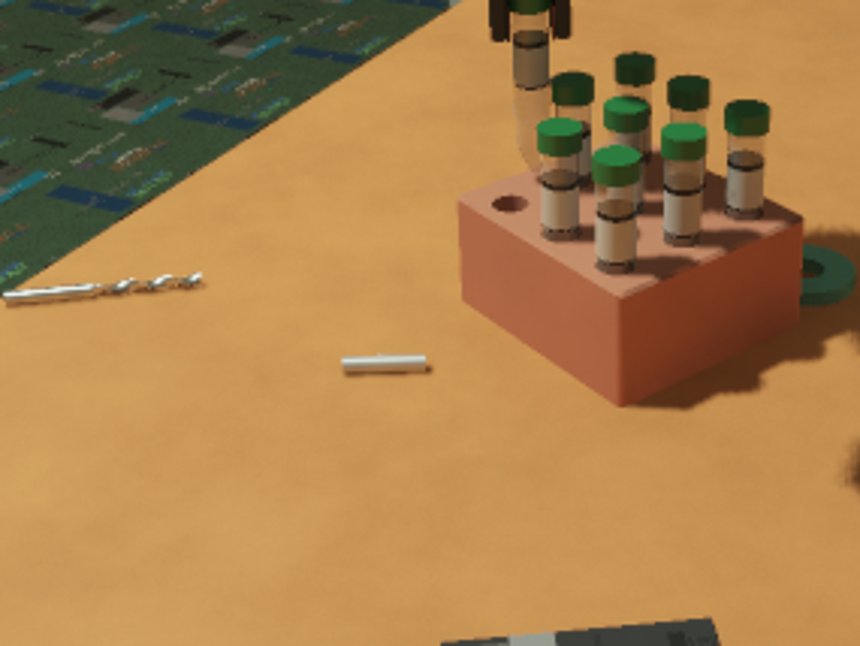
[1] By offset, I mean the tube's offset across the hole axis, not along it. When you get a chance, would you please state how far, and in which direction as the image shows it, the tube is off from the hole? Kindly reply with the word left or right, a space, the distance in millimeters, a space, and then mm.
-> right 11 mm
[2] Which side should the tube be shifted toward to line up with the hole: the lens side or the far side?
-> the lens side
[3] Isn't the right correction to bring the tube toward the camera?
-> Yes
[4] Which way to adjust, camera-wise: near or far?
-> Near.
